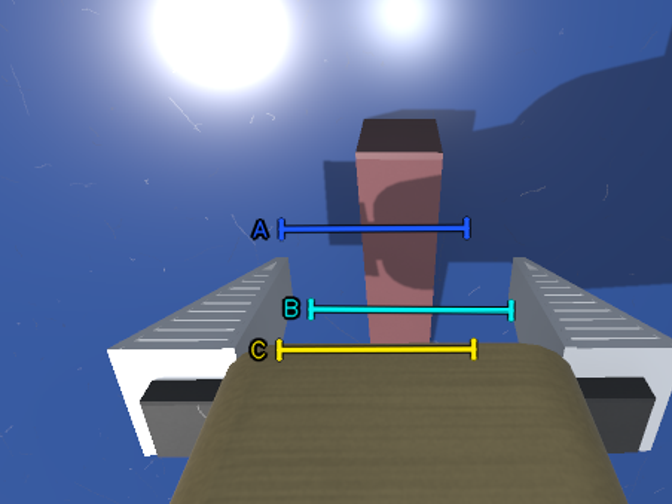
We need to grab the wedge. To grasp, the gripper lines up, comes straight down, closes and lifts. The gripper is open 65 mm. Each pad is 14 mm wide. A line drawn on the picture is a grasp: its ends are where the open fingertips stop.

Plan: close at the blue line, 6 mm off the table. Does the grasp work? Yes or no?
Yes
